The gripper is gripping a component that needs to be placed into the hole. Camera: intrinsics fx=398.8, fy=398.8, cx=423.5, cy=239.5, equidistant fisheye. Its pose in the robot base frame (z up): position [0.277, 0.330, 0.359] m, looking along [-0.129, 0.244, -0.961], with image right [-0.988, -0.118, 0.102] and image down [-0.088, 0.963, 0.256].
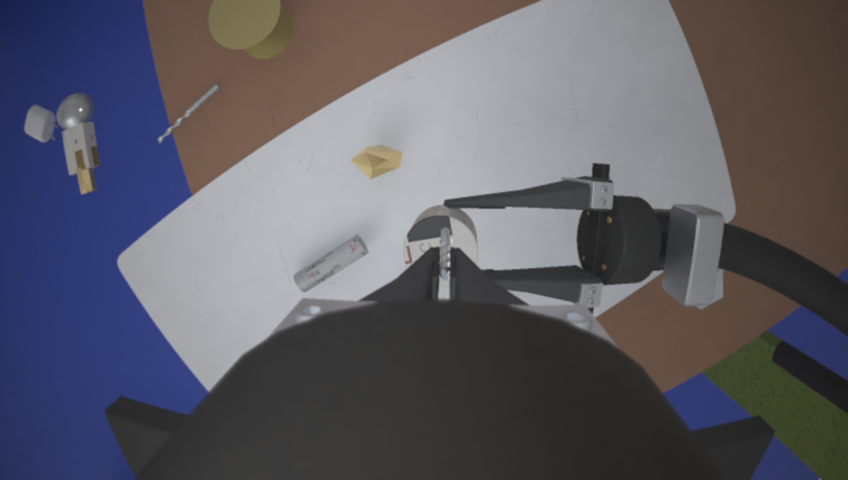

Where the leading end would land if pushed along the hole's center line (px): [446, 229]
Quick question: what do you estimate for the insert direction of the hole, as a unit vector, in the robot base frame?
[-0.21, -0.03, -0.98]
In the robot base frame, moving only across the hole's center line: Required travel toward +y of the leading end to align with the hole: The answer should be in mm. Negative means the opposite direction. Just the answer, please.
7.8
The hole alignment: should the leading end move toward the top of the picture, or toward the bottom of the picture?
Down
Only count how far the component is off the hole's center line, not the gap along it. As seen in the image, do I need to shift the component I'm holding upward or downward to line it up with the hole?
downward
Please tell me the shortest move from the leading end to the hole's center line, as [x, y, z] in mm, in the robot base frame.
[-0.5, 7.8, -0.1]
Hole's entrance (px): [445, 242]
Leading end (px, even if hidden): [445, 231]
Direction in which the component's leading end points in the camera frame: [0.06, -0.24, 0.97]
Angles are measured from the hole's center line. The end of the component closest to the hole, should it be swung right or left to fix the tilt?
It should be swung right.
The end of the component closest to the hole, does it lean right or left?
It leans left.
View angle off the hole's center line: 15.8°
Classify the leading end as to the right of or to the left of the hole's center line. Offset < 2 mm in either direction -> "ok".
ok
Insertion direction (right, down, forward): [0.11, -0.26, 0.96]
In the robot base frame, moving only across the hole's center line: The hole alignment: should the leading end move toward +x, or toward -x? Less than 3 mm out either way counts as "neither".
neither
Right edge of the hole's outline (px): [450, 243]
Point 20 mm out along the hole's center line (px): [442, 253]
